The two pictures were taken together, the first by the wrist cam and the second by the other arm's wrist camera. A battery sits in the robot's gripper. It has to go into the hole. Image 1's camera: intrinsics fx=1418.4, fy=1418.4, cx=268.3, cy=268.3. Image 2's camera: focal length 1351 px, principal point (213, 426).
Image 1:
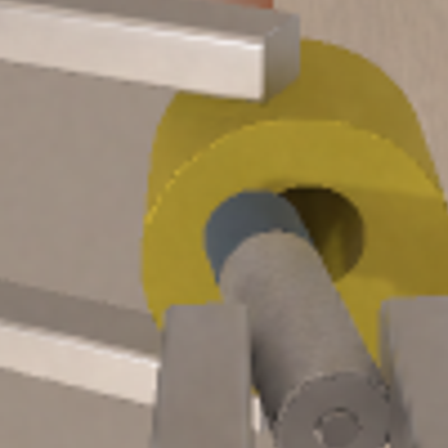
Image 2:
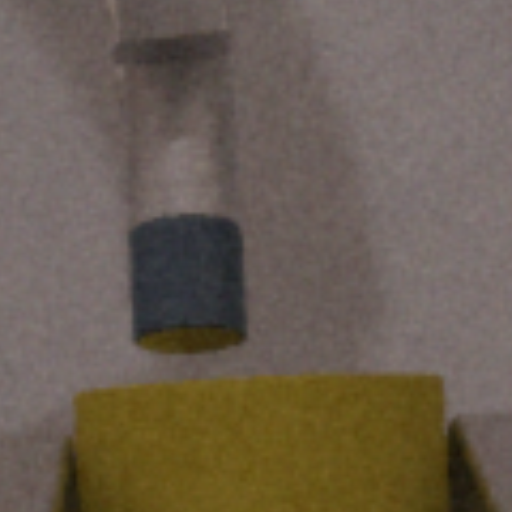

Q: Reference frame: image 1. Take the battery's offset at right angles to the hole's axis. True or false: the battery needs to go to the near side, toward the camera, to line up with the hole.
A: False
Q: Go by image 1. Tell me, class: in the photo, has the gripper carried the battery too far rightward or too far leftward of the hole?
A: It has carried it too far leftward.
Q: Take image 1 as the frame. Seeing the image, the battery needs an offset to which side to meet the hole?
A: The right
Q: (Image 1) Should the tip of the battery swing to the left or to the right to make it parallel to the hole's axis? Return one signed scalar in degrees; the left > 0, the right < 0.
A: -10
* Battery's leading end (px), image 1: (252, 234)
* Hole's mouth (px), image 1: (308, 238)
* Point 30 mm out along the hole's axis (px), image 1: (321, 341)
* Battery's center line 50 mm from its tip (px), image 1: (335, 425)
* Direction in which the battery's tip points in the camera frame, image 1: [-0.20, -0.45, 0.87]
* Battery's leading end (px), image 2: (190, 341)
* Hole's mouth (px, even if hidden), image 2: (220, 388)
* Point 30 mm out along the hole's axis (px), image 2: (209, 159)
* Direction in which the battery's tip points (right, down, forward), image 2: [0.05, 0.98, -0.18]
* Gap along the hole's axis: 5.6 mm
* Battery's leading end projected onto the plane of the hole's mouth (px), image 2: (192, 386)
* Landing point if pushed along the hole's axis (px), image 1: (251, 217)
